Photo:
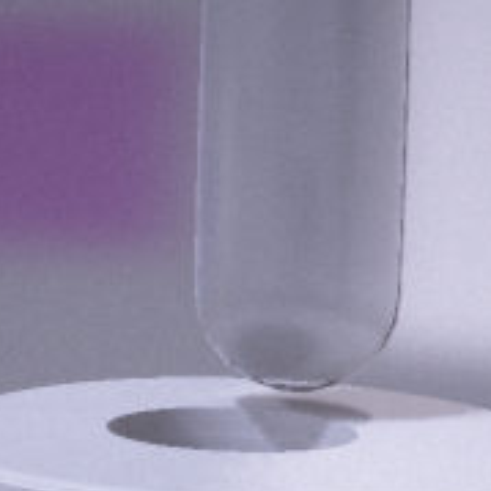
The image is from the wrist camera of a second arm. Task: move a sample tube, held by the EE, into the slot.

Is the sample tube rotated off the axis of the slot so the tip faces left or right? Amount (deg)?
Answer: right, 1 degree

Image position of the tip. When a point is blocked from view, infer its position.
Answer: (294, 389)

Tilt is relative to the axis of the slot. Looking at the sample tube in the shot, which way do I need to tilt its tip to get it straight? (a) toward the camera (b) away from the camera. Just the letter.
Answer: b

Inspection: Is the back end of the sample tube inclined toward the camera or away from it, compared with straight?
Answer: The back end is inclined 2° away from the camera.

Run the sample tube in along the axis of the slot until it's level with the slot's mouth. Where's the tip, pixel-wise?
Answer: (293, 409)

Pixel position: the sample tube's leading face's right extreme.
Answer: (315, 390)

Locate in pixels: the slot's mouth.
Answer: (232, 426)

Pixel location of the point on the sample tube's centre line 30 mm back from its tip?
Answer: (305, 63)

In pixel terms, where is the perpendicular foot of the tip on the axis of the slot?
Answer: (233, 404)

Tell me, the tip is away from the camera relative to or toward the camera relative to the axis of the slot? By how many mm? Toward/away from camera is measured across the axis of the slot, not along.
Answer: away, 10.8 mm
